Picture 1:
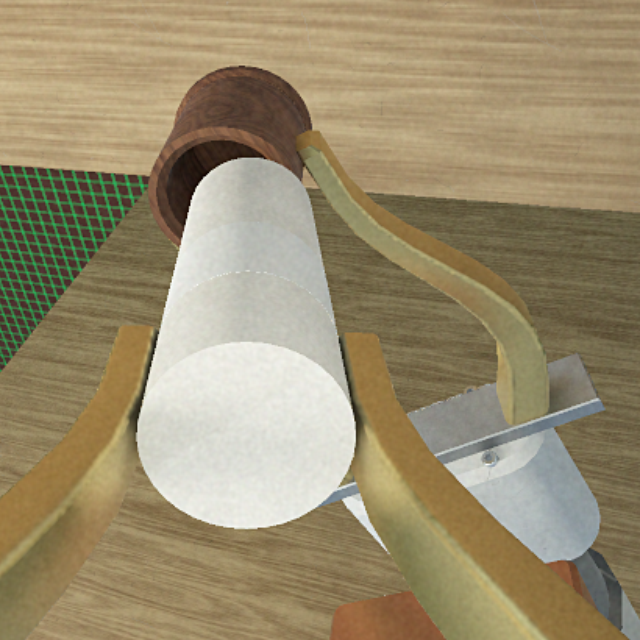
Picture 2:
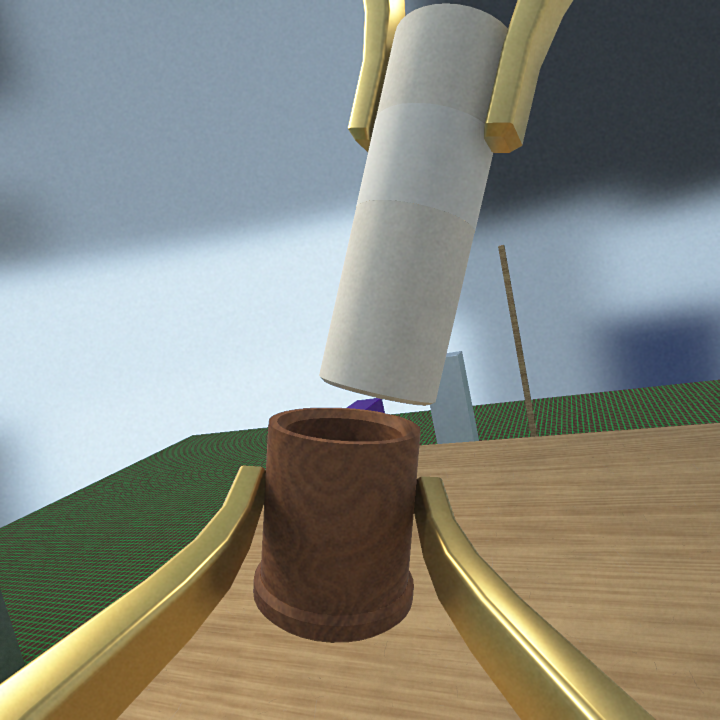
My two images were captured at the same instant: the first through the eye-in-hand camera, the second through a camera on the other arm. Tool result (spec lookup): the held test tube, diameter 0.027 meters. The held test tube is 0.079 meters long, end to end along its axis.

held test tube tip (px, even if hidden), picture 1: [250, 214]
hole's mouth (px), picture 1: [223, 198]
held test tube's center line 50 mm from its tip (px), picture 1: [248, 325]
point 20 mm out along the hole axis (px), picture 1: [210, 241]
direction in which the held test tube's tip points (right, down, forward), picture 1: [-0.01, -0.30, 0.95]
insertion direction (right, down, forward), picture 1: [0.09, -0.42, 0.90]
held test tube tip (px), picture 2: [376, 392]
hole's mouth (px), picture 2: [345, 423]
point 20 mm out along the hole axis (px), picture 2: [350, 338]
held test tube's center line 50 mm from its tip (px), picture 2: [425, 175]
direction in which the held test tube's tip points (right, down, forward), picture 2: [-0.22, 0.98, 0.03]
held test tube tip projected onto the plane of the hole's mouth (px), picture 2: [373, 428]
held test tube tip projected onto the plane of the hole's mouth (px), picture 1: [254, 197]
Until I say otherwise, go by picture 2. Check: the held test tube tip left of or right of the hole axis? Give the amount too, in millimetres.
right, 6.7 mm
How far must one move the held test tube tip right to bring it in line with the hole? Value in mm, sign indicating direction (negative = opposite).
-6.7
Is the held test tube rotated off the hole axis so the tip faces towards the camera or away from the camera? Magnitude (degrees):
towards, 4°
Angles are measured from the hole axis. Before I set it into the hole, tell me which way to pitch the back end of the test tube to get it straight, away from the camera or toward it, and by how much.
Toward the camera by 4°
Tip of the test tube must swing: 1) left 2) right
2
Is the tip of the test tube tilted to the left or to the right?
The tip is tilted to the left.
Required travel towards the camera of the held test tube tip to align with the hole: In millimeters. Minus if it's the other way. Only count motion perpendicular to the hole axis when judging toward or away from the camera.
-3.0
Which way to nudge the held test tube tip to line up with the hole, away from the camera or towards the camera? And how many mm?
away, 3.0 mm
